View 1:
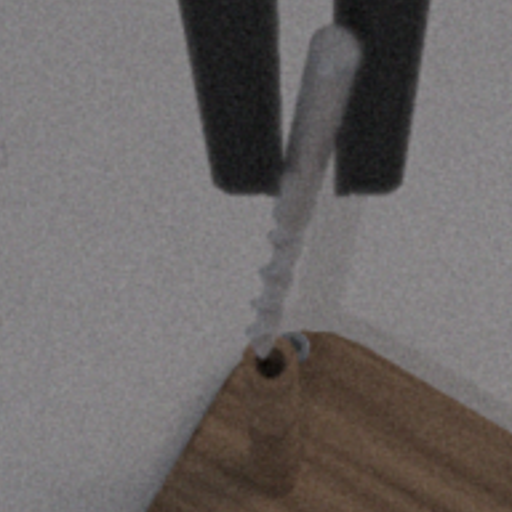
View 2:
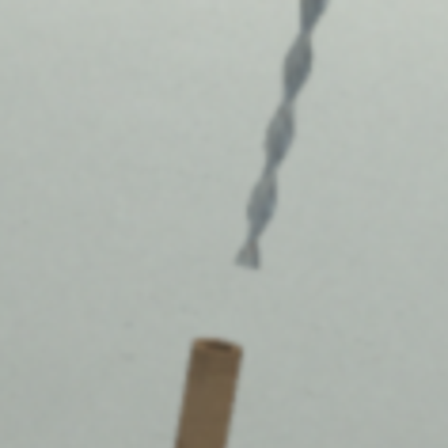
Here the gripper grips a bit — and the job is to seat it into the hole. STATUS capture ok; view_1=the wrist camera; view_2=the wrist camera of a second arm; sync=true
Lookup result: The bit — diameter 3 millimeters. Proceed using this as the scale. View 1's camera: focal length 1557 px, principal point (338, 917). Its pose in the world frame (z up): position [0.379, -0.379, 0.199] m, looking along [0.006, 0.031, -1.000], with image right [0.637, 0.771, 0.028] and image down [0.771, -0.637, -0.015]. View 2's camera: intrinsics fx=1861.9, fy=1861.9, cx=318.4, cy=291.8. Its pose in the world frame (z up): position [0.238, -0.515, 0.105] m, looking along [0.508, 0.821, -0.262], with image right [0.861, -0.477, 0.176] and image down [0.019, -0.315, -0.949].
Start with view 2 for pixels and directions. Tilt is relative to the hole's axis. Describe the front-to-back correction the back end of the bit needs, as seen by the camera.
Leaning toward the camera
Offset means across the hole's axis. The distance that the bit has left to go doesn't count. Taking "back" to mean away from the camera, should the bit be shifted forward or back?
back
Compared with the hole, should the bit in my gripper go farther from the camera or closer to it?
It should go farther from the camera.
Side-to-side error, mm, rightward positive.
1.6 mm
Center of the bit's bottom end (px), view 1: (258, 342)
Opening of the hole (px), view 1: (270, 362)
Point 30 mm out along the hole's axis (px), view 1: (264, 225)
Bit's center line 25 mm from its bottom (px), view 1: (285, 239)
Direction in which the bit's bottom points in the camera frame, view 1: [-0.14, -0.04, 0.99]
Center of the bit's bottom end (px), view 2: (246, 266)
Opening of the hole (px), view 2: (217, 346)
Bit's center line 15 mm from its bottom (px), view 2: (280, 131)
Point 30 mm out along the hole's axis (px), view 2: (263, 78)
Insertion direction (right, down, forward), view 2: [-0.18, 0.95, 0.26]
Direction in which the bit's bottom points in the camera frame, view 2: [-0.25, 0.95, 0.16]
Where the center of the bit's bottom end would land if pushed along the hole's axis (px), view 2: (231, 351)
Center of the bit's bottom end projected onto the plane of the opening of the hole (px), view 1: (260, 380)
